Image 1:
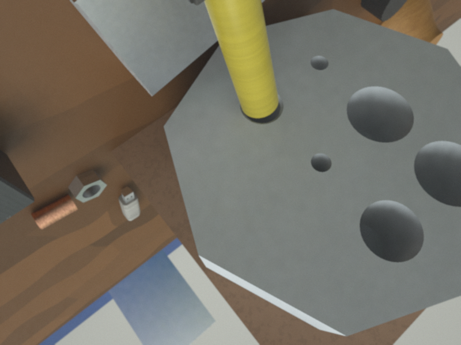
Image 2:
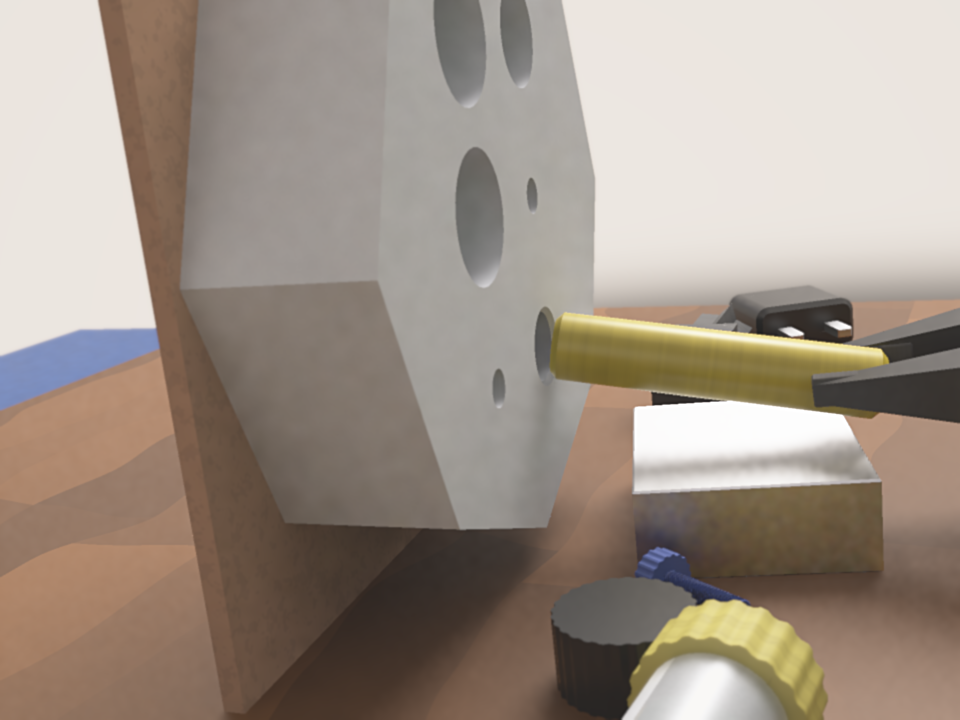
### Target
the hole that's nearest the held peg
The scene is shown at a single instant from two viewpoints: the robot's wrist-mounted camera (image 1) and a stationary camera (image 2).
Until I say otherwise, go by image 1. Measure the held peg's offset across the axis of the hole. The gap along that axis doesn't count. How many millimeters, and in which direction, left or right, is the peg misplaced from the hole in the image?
1 mm, left

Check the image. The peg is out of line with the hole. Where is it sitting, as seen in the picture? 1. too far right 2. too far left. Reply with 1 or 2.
2

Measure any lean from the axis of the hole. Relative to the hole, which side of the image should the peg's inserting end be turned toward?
Left

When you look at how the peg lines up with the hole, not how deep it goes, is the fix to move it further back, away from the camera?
Yes

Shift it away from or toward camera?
Away

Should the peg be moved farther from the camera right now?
Yes
